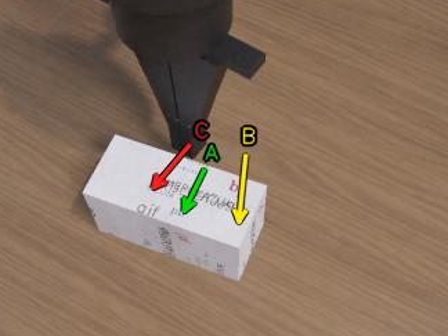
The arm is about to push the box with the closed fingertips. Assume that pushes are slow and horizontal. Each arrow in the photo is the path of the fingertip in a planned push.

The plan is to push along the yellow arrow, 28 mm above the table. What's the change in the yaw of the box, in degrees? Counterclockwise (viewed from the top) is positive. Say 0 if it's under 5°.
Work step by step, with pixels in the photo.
The push goes from [245, 155] to [238, 221].
In the photo, it goes mostly down.
The center of mass is at [178, 209]. Projected to the push's height, it's at [177, 205].
The push's line passes right of the center of mass.
Pushing down, right of the center of mass, turns it clockwise.
Answer: -26
